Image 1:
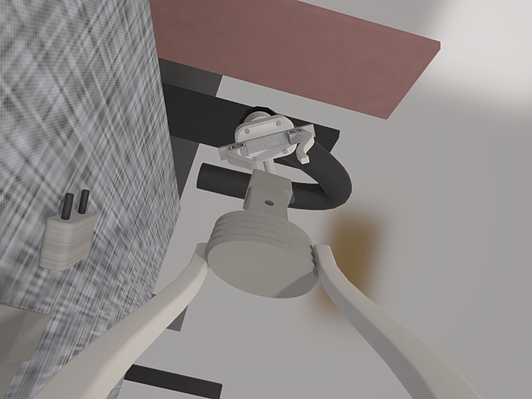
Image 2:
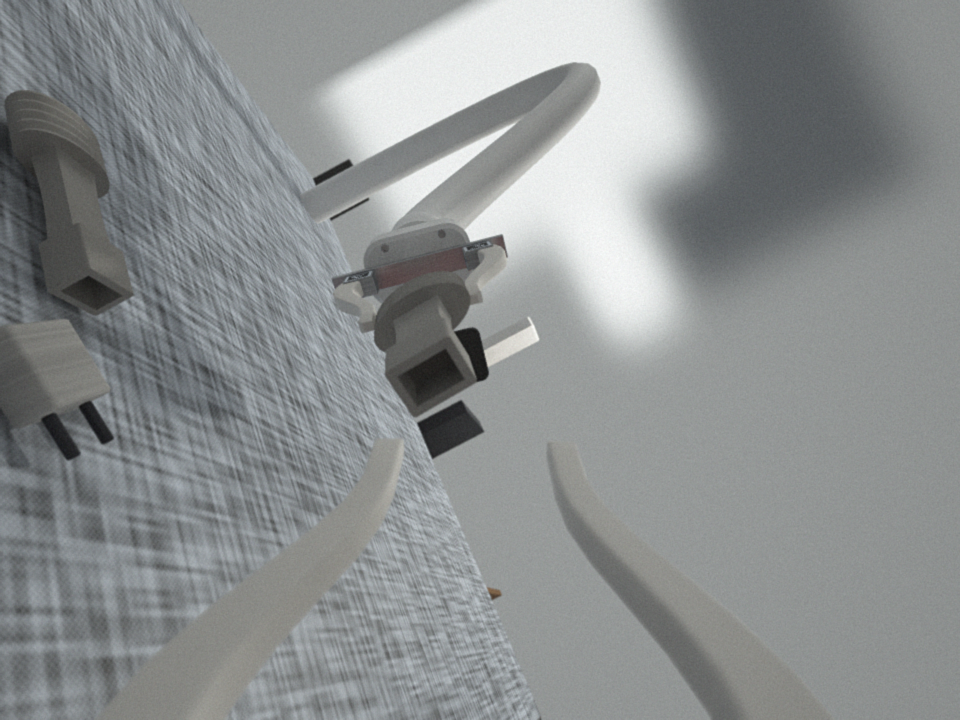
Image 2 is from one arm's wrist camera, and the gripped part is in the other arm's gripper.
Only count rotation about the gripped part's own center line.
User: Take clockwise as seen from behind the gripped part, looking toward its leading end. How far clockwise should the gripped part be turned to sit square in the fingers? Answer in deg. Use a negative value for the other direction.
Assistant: -16
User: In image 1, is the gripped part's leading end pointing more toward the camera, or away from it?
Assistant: Away
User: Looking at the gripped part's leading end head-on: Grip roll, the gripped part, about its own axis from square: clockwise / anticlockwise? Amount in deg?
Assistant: Anticlockwise, 16 degrees
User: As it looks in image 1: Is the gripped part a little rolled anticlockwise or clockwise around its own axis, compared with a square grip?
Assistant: Clockwise
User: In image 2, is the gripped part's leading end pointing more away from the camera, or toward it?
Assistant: Toward
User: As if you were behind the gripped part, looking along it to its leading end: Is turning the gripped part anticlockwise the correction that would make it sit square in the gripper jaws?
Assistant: Yes
